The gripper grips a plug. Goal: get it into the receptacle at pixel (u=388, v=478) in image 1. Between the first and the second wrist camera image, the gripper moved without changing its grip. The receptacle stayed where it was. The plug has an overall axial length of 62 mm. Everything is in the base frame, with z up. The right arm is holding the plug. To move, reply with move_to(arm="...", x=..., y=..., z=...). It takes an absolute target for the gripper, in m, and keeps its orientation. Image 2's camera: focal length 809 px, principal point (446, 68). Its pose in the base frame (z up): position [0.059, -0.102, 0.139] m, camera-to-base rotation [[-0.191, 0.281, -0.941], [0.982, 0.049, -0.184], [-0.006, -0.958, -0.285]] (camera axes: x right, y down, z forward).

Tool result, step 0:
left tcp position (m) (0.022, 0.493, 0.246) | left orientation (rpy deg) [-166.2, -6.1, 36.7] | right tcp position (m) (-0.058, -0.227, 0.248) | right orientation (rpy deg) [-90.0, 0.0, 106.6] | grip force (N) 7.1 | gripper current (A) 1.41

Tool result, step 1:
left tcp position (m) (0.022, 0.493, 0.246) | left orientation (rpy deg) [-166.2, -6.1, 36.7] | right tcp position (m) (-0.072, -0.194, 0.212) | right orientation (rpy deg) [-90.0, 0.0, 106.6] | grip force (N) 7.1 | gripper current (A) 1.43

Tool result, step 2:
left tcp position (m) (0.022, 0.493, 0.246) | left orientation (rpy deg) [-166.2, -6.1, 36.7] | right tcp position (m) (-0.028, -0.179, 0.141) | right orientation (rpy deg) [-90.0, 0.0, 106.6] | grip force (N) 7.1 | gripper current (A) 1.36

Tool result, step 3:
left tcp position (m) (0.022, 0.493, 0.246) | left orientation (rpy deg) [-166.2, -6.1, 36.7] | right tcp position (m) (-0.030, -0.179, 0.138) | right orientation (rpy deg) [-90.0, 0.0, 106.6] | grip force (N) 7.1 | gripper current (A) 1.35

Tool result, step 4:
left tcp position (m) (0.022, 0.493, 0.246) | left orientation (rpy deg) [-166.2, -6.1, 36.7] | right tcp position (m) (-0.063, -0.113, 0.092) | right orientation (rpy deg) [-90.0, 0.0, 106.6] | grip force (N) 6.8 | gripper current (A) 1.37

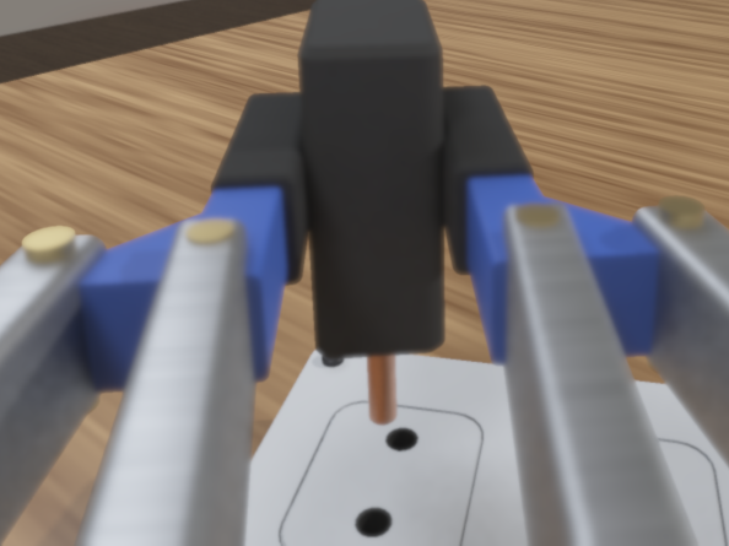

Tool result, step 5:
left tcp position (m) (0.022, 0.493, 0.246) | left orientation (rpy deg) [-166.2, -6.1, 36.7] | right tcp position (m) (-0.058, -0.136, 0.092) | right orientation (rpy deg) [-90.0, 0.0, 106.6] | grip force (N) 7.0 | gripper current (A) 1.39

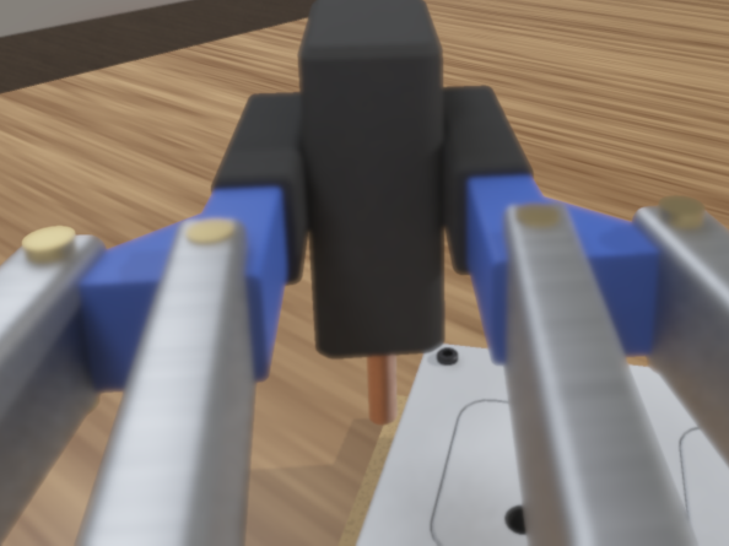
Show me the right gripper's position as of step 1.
(-0.072, -0.194, 0.212)

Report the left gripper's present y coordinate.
0.493

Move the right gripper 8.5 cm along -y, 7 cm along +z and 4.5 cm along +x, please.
move_to(arm="right", x=-0.013, y=-0.221, z=0.162)
